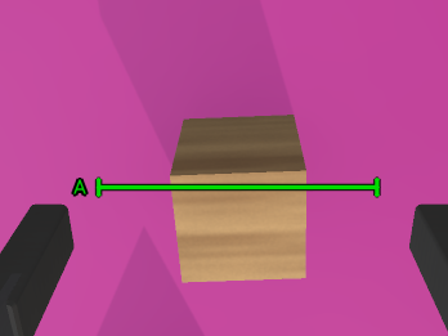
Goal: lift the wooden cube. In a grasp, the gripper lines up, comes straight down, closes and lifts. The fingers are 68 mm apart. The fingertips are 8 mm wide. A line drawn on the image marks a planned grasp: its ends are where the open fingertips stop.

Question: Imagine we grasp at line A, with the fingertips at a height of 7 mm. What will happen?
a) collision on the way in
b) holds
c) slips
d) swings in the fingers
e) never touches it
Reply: b
